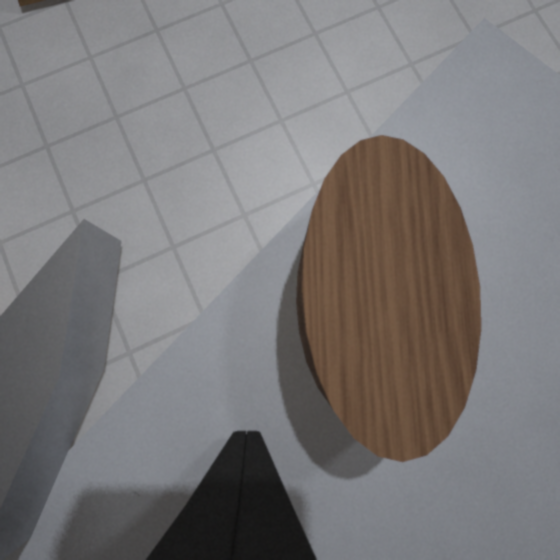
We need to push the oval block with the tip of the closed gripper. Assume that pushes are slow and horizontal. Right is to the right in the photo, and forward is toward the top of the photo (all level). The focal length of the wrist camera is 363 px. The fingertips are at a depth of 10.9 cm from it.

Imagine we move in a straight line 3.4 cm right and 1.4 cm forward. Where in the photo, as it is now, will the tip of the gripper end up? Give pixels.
[358, 386]

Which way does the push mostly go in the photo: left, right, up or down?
right

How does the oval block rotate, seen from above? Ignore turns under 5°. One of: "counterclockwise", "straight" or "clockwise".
counterclockwise
